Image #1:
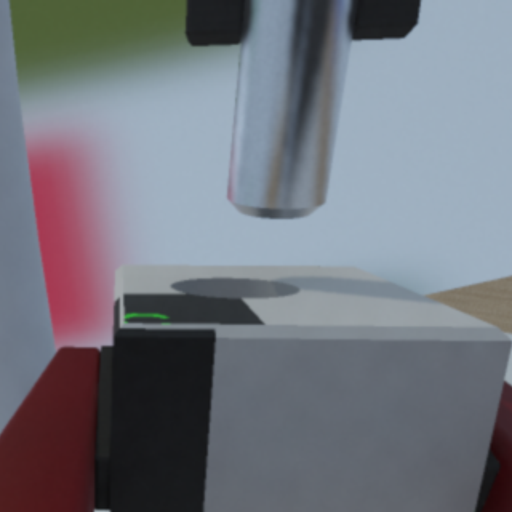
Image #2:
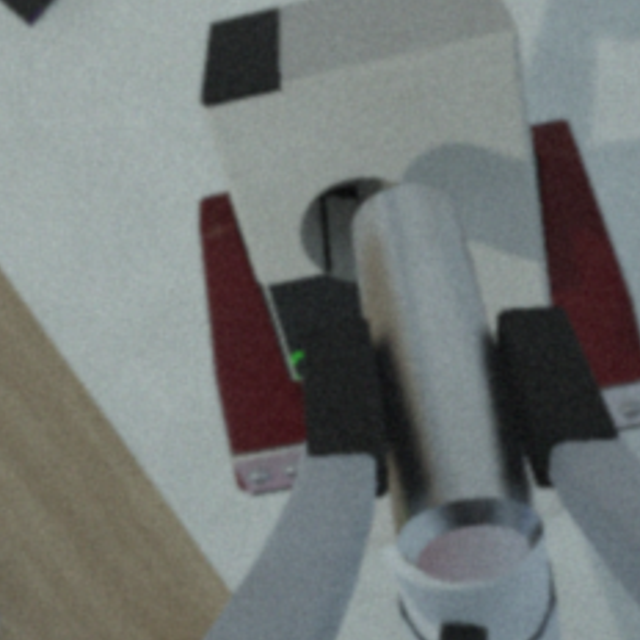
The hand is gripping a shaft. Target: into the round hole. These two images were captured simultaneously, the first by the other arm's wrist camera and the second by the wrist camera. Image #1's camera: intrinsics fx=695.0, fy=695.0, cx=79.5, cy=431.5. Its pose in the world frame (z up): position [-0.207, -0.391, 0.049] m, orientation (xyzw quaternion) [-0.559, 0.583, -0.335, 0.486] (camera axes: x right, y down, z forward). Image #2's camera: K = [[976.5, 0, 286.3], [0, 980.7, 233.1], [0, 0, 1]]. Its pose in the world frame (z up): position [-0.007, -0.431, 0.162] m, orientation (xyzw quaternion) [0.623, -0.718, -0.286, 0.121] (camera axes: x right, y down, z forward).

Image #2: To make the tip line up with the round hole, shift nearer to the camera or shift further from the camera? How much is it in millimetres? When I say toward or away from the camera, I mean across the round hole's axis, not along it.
8.9 mm further
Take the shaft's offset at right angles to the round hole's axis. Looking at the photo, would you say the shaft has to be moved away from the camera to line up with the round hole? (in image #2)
Yes
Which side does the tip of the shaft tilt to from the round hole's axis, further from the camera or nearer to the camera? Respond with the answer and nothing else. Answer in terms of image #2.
Nearer
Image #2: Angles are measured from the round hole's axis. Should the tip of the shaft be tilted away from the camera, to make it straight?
Yes
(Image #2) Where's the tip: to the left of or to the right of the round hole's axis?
Right
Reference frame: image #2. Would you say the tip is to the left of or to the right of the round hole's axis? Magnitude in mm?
6.6 mm right
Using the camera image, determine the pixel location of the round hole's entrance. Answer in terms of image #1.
x=234, y=287
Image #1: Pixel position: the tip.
x=274, y=211
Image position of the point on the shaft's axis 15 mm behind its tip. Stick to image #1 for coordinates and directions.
x=286, y=111
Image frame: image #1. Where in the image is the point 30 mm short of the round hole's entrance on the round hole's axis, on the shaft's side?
x=250, y=78
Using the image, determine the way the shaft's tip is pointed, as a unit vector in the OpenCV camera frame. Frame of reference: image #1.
[0.01, 0.87, 0.49]
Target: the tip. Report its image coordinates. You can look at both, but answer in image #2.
x=404, y=217
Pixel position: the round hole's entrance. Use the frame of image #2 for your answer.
x=362, y=231
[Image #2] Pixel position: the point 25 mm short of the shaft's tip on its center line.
x=431, y=348
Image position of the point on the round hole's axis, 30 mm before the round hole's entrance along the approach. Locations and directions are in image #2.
x=380, y=355
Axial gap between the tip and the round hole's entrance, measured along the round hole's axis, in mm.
11.2 mm
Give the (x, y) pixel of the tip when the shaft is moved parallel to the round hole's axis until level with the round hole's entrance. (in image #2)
x=396, y=177
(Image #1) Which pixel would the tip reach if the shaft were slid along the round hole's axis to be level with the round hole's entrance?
x=267, y=279
